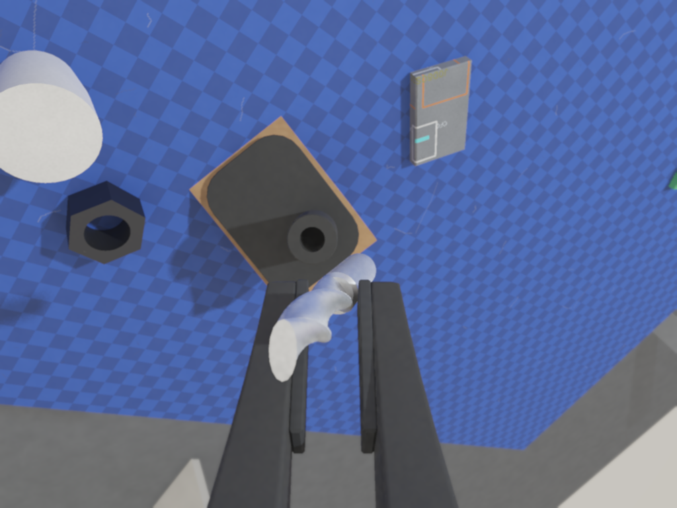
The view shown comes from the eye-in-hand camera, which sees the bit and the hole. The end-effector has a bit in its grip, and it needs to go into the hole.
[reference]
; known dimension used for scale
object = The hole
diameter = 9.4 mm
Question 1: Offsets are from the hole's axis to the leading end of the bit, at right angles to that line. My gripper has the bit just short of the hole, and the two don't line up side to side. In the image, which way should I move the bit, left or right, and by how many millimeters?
Left, 14.3 mm
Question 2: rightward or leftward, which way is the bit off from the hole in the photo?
rightward
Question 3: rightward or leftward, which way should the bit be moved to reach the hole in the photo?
leftward
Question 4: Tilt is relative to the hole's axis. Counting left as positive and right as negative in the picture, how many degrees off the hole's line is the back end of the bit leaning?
11°
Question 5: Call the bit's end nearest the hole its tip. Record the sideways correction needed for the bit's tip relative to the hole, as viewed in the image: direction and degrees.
Left, 11°
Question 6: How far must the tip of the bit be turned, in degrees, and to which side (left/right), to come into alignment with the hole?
11 degrees, left
